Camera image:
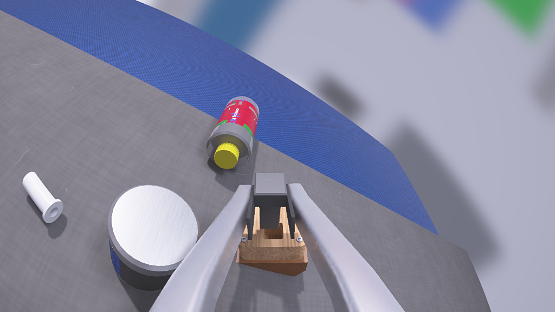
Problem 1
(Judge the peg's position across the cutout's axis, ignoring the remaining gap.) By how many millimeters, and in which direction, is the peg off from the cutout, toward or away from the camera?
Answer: 4.3 mm away from the camera
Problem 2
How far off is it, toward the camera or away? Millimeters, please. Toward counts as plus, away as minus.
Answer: -4.3 mm
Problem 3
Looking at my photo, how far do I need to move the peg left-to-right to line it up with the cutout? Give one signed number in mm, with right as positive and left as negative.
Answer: +2.5 mm
